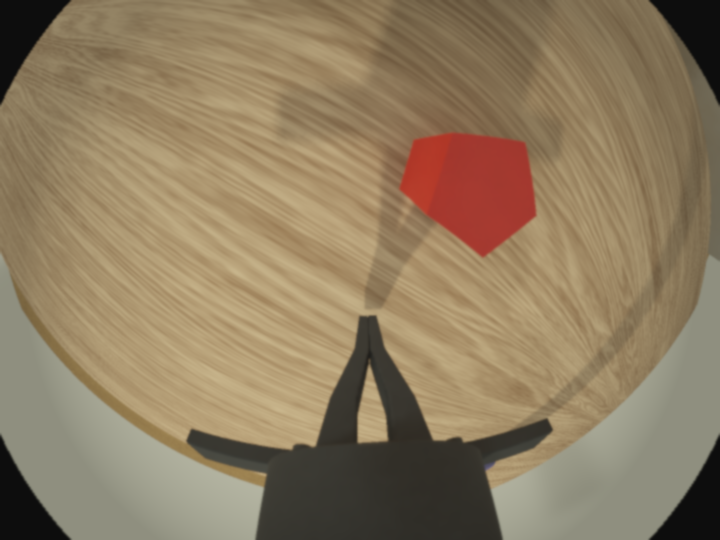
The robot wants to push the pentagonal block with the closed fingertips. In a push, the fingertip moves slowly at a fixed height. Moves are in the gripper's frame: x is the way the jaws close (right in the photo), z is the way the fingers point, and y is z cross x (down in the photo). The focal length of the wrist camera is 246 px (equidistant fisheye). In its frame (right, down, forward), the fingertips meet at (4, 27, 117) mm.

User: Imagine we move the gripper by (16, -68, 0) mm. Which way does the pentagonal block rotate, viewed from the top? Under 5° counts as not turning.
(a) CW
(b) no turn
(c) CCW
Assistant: a

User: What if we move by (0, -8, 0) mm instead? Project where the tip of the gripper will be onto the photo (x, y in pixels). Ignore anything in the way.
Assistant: (367, 312)

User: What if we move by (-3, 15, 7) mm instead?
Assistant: (360, 337)
